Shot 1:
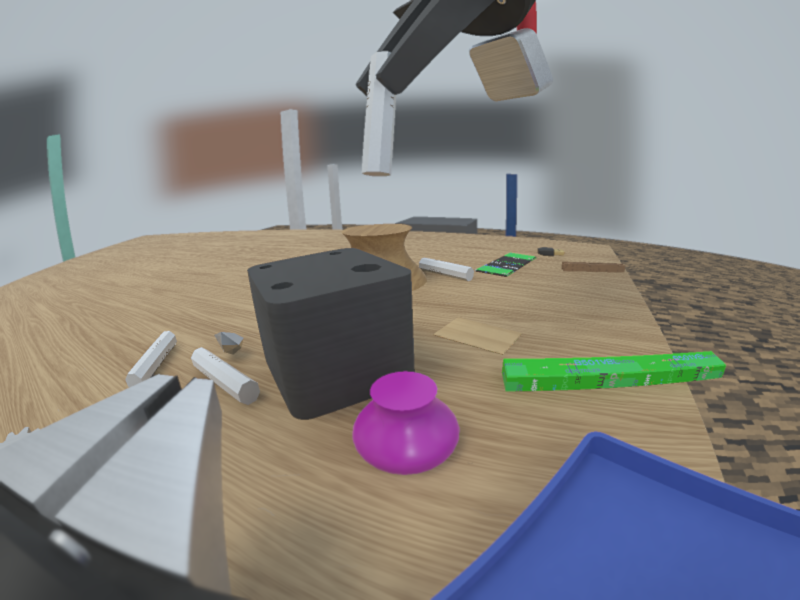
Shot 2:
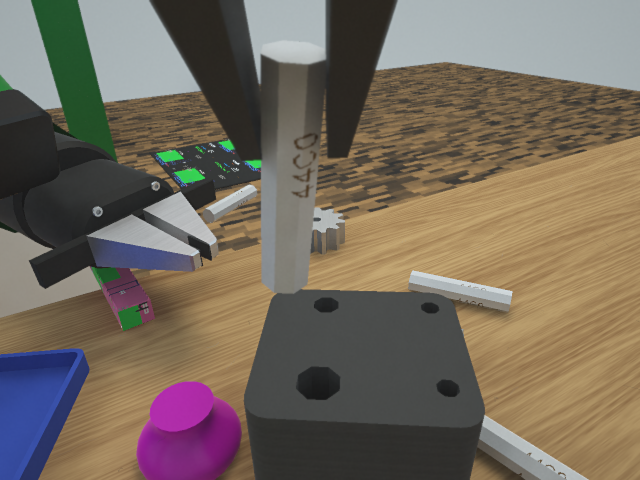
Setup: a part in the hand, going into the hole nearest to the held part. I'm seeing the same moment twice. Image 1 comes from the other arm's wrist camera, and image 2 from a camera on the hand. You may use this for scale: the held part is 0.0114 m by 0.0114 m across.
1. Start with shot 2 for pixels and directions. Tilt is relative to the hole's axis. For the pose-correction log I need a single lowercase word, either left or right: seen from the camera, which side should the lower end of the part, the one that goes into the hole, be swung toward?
right
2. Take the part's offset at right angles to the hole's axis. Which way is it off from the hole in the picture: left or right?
Left
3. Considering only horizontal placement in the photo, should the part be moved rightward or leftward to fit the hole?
It should be moved rightward.
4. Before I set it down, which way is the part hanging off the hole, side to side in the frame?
Left
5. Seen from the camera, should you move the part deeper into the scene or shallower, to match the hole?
Deeper
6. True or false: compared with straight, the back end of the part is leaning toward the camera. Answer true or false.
true
